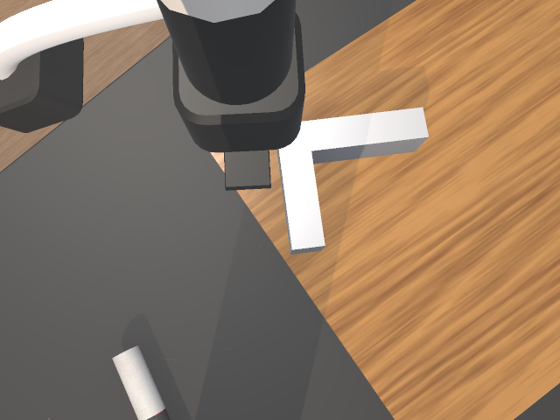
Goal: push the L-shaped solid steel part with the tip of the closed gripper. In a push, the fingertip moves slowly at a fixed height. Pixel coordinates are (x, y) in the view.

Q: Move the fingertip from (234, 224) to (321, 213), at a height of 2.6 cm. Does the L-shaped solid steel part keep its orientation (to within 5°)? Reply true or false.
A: false
